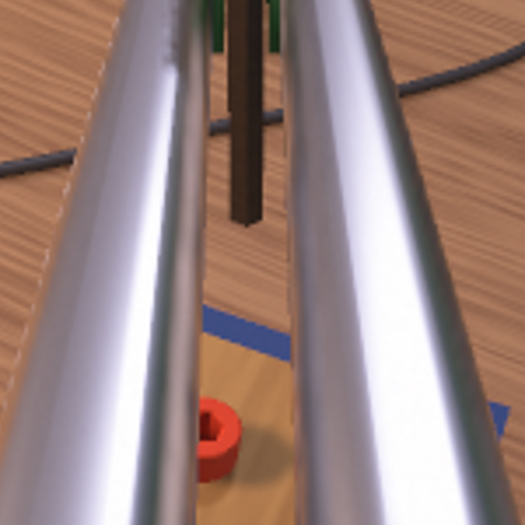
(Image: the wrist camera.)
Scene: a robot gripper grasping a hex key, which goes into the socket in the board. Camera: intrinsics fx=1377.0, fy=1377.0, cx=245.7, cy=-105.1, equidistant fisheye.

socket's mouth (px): (204, 425)
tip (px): (246, 215)
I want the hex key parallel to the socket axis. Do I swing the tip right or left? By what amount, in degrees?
7 degrees left
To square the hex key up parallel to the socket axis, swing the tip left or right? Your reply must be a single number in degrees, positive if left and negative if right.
+7
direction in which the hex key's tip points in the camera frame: [0.00, 0.87, 0.49]
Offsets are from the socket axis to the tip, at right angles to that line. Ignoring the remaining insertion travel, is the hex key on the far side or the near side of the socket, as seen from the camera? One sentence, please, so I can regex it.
It is on the far side.
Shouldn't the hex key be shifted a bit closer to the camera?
Yes
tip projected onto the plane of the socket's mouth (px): (213, 409)
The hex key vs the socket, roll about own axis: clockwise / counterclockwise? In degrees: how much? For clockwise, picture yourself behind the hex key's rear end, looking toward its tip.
Hard to tell from this view: probably between 2 degrees counterclockwise and 34 degrees counterclockwise. I'd look again from closer, or from another side.
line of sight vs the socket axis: 36 degrees
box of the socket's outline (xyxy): [185, 411, 222, 440]
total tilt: 7 degrees
